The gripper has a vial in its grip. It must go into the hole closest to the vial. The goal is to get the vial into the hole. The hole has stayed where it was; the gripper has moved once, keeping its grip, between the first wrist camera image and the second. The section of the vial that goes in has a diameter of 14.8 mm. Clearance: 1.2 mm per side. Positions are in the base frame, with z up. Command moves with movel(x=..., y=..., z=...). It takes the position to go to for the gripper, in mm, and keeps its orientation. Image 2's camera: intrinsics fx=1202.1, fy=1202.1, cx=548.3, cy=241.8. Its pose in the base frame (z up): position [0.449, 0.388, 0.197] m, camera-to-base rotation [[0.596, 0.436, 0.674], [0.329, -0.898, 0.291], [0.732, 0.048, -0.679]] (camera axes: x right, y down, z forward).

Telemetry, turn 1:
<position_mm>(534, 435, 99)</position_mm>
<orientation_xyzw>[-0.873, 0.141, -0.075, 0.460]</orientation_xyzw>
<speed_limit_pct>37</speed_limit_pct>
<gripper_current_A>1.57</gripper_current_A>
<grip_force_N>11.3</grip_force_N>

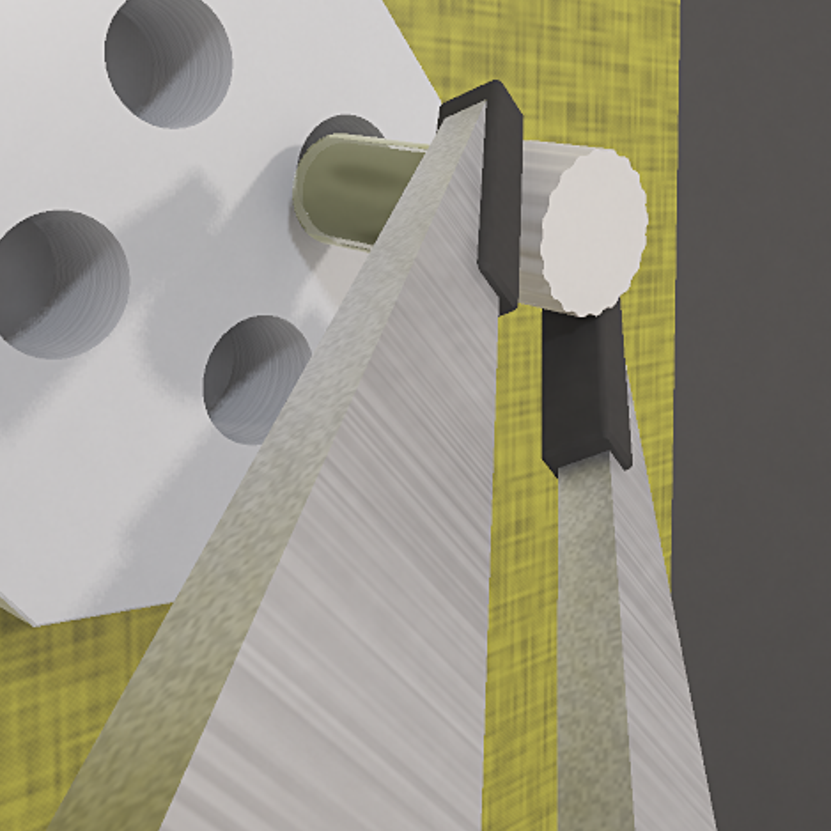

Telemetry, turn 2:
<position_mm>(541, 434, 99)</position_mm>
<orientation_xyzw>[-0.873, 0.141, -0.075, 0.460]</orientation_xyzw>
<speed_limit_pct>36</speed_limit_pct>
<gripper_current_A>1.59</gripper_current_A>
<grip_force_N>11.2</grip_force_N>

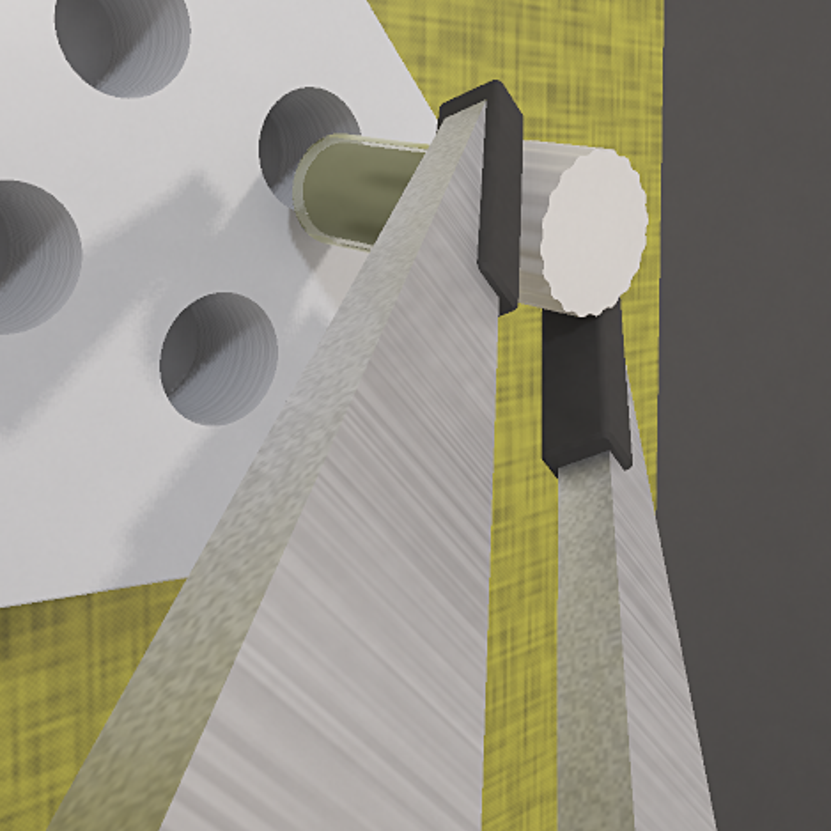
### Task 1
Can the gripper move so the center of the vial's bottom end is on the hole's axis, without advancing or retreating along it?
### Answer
movel(x=538, y=438, z=99)
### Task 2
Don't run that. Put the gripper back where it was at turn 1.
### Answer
movel(x=534, y=435, z=99)
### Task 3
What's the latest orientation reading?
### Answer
[-0.873, 0.141, -0.075, 0.460]
